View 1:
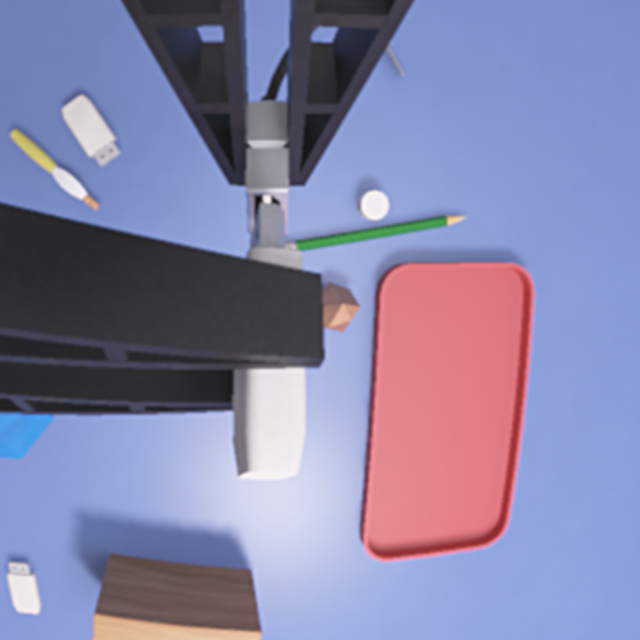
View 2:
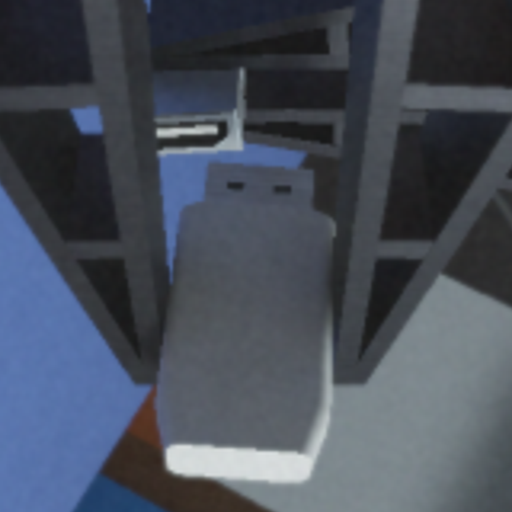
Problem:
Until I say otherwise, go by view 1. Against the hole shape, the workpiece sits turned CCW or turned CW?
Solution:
CW
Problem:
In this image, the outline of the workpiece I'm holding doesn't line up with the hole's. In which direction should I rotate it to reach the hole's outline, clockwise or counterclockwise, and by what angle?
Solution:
Counterclockwise, 9°.
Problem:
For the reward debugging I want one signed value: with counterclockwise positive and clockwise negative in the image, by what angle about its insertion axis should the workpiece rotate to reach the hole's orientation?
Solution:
9°
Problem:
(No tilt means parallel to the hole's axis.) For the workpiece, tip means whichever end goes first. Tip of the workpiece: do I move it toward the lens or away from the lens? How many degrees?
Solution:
Away from the lens, 2°
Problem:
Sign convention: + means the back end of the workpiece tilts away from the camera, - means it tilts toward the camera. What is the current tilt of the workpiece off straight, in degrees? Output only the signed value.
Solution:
+2
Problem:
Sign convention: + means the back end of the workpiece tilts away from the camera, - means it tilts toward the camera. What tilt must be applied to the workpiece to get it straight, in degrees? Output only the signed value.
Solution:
-2
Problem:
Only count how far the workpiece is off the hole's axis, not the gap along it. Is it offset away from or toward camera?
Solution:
Toward
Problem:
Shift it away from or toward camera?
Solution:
Away
